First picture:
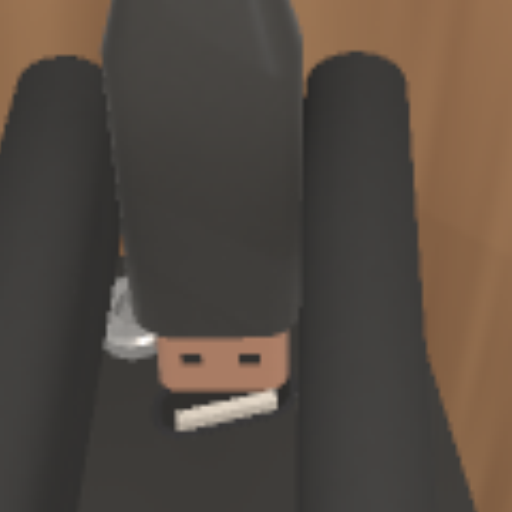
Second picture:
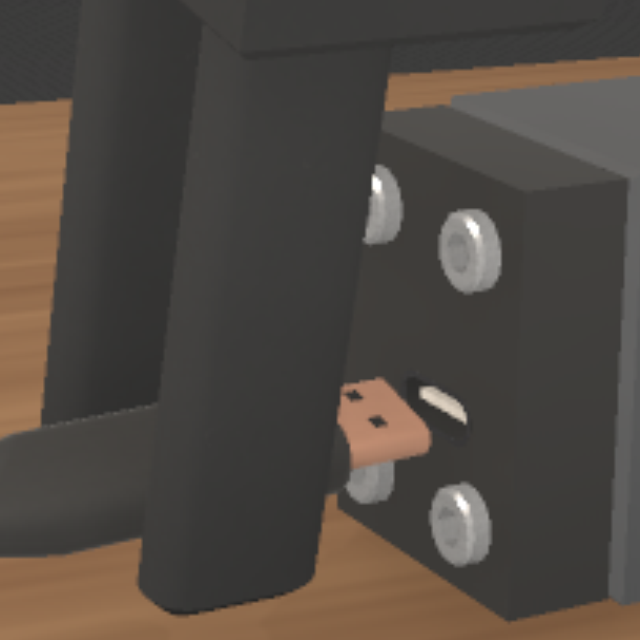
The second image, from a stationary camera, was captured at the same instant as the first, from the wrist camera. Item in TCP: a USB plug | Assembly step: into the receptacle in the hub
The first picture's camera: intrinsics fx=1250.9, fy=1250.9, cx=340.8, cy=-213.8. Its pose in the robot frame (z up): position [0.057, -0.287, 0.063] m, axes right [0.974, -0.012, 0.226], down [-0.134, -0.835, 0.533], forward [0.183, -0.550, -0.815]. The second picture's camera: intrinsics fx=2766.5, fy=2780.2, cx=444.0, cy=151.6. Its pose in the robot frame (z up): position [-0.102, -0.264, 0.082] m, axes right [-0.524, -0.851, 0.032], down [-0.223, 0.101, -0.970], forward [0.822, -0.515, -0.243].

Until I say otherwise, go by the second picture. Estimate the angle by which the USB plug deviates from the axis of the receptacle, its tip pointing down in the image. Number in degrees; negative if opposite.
-2
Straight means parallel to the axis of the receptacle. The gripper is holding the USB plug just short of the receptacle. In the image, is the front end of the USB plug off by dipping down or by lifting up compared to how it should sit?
up
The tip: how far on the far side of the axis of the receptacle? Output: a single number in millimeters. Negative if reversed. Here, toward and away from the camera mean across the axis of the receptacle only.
0
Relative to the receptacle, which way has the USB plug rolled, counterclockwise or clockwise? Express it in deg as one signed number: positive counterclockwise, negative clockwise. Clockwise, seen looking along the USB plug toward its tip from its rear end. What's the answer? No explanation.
-13
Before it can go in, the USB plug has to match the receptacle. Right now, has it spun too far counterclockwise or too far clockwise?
clockwise
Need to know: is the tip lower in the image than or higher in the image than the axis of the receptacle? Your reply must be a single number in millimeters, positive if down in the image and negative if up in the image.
0
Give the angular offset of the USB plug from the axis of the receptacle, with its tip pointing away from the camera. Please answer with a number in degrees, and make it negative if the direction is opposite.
-3
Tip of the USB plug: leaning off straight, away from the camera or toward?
Toward
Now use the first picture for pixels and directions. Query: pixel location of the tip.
(223, 374)
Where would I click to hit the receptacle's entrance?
(225, 399)
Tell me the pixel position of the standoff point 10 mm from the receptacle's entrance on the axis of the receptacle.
(215, 307)
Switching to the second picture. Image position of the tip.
(404, 414)
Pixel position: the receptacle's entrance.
(435, 407)
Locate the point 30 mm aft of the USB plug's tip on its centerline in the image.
(13, 498)
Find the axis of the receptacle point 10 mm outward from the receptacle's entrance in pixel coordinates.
(314, 428)
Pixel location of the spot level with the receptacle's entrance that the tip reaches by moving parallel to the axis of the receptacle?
(434, 409)
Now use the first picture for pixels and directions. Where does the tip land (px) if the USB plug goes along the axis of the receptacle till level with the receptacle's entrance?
(226, 396)
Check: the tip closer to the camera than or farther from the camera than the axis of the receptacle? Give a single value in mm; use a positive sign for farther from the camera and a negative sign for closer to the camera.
0
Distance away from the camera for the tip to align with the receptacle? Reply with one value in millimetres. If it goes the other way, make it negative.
0
